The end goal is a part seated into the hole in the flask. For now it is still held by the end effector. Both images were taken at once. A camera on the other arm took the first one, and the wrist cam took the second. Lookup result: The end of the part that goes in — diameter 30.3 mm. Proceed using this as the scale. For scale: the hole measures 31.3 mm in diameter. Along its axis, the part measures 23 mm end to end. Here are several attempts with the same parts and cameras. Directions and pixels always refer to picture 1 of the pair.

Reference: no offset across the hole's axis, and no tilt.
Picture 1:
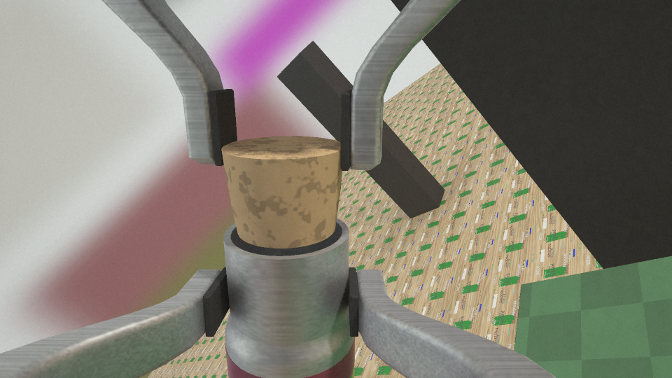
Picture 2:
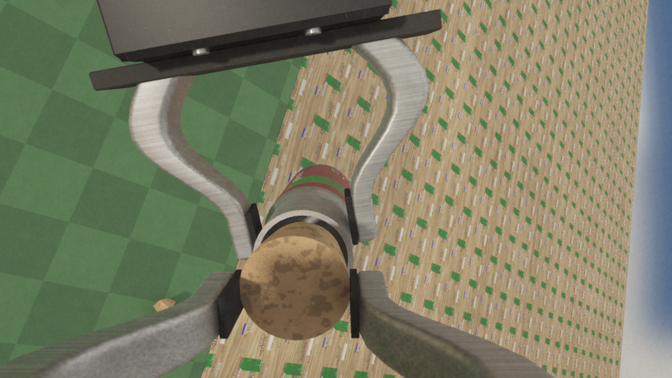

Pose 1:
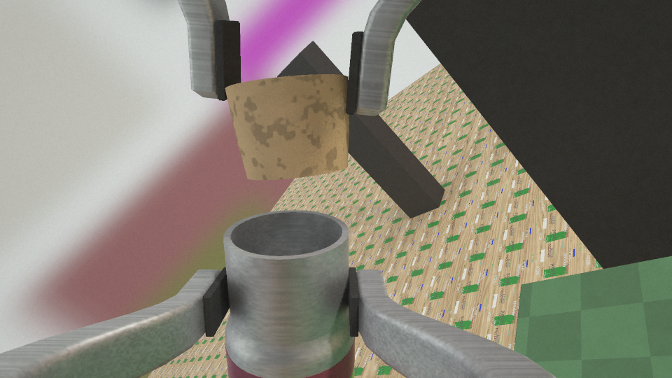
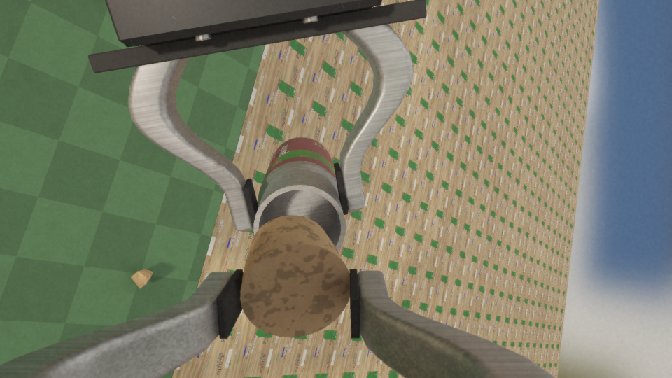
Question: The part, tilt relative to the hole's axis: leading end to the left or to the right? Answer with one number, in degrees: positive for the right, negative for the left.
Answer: 5
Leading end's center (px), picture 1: [298, 171]
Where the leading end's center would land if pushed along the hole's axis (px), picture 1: [299, 230]
